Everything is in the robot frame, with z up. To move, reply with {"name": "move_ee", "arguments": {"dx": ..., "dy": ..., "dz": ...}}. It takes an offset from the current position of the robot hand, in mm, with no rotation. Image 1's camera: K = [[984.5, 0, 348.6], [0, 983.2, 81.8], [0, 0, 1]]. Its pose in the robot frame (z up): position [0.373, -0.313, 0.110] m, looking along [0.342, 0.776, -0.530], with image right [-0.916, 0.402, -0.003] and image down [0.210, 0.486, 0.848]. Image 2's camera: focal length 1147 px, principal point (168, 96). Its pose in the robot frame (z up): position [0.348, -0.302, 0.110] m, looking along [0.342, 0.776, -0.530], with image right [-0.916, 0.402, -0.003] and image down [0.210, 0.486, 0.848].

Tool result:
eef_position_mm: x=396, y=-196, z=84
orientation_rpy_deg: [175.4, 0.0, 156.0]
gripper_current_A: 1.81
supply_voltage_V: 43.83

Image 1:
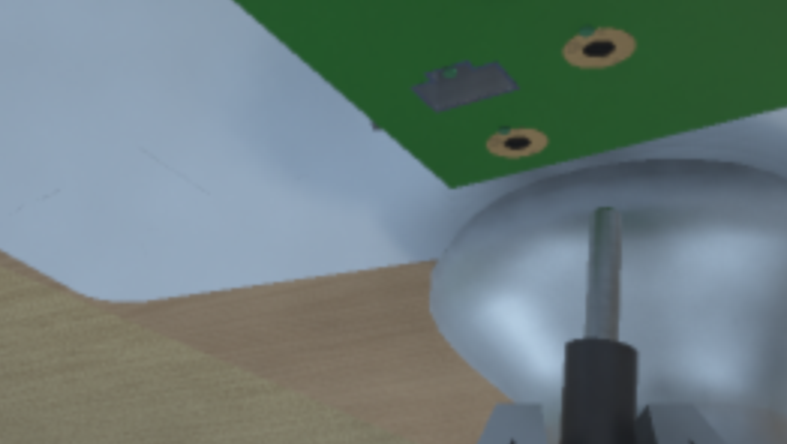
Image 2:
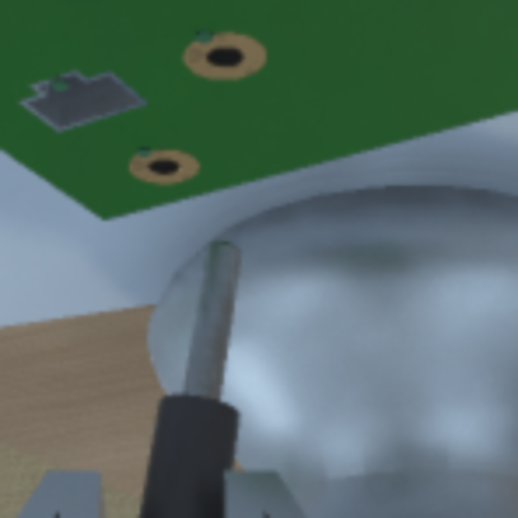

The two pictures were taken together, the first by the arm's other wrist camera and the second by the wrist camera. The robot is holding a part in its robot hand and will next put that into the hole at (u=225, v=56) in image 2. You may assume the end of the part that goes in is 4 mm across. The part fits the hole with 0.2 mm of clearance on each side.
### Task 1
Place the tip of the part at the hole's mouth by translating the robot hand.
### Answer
{"name": "move_ee", "arguments": {"dx": -3, "dy": -6, "dz": -20}}
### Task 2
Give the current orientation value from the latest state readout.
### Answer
[175.4, 0.0, 156.0]
